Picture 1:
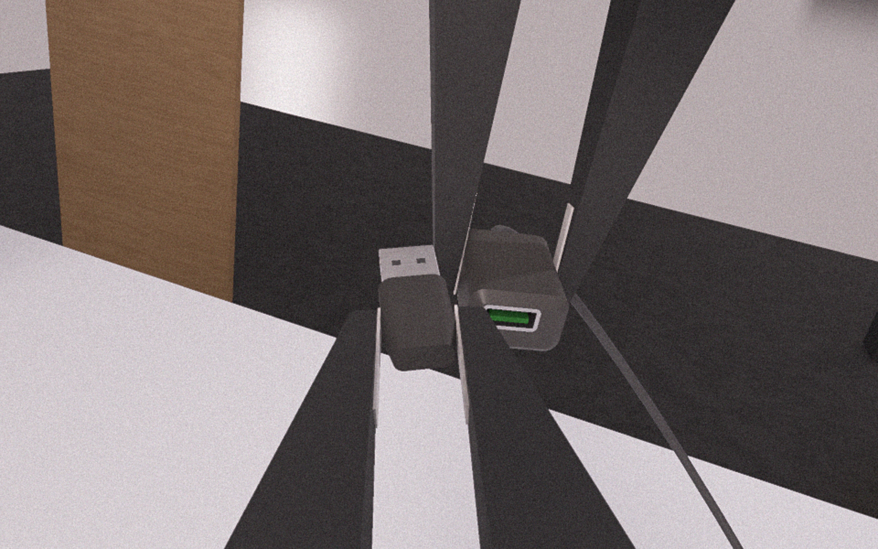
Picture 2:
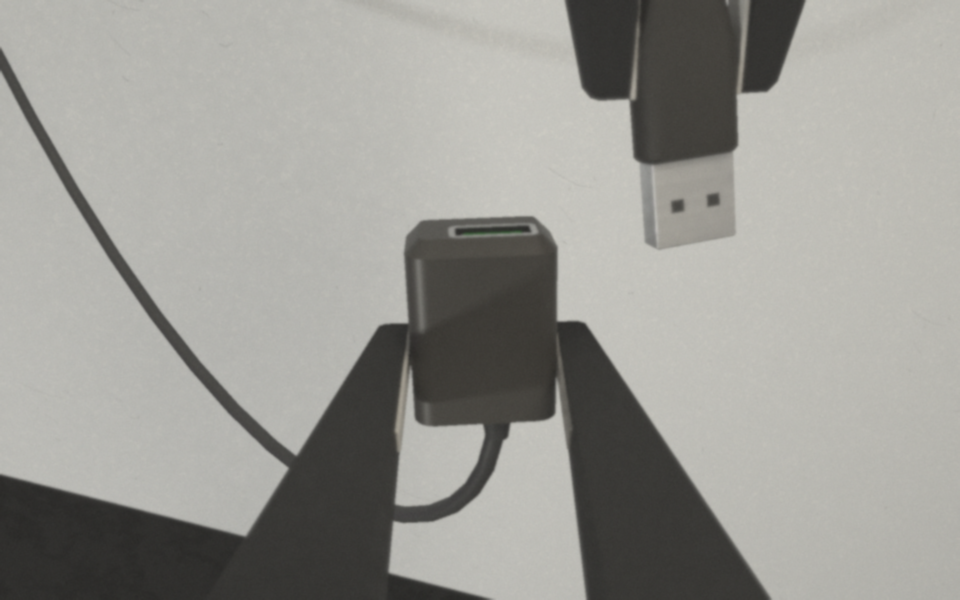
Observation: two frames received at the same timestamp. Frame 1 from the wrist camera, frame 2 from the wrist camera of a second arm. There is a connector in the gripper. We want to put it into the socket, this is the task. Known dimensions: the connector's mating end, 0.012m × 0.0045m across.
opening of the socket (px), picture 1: [510, 318]
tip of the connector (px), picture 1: [406, 254]
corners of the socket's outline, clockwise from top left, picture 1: [486, 307], [537, 312], [532, 328], [483, 324]
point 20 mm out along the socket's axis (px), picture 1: [522, 373]
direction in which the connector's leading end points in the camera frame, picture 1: [-0.14, -0.60, 0.78]
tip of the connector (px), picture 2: [689, 240]
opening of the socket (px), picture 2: [492, 230]
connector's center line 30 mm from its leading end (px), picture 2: [678, 17]
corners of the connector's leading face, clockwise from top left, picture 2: [644, 244], [720, 230], [736, 235], [657, 250]
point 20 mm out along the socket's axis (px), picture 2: [490, 103]
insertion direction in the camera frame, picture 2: [0.03, 0.93, 0.36]
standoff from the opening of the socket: 2.0 mm
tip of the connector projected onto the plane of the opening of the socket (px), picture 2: [688, 253]
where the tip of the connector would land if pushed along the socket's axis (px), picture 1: [406, 250]

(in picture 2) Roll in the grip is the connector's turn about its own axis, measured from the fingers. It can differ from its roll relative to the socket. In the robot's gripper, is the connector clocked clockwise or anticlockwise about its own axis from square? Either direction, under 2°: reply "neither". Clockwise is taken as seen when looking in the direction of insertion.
neither

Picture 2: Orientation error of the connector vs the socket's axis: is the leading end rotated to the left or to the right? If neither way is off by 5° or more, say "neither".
right

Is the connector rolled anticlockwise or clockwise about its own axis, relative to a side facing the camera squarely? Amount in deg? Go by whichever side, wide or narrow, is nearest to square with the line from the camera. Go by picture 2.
anticlockwise, 26°

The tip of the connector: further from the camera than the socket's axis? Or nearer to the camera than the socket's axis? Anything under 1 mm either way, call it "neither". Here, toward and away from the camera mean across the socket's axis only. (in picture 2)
nearer

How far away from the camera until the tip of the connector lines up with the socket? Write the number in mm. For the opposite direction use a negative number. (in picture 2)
10.5

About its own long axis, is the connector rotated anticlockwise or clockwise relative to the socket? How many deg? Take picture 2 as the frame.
anticlockwise, 9°

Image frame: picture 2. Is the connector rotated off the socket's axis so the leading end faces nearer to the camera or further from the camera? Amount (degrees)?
nearer, 3°

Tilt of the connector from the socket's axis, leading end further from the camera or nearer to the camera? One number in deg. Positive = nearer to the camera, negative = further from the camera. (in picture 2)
3

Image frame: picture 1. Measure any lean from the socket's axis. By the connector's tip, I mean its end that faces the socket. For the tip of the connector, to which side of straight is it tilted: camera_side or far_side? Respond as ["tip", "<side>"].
["tip", "camera_side"]

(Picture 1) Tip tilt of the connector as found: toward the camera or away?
As found, the tip is tilted 6° toward the camera.

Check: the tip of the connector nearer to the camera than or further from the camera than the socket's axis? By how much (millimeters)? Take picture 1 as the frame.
nearer, 22.7 mm

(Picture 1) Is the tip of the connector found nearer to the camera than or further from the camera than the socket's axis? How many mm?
nearer, 22.7 mm
